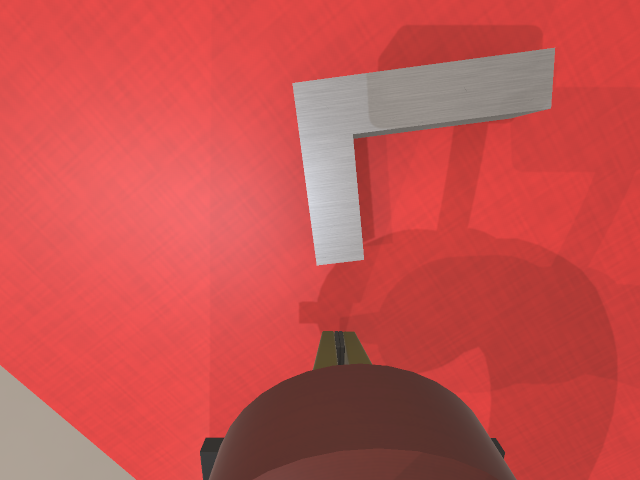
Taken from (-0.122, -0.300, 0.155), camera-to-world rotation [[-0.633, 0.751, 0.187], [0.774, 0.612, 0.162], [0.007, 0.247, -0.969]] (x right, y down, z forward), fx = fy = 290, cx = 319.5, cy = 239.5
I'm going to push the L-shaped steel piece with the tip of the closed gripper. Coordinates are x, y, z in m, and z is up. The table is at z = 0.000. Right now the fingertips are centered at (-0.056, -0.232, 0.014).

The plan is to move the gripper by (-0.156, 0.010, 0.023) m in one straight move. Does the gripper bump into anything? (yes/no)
no

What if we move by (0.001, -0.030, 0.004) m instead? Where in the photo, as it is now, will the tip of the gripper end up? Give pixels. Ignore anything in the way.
(294, 316)

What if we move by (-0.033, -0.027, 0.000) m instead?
(340, 268)

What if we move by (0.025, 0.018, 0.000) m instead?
(334, 388)

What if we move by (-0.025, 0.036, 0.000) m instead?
(416, 346)

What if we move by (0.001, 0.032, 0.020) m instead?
(388, 403)
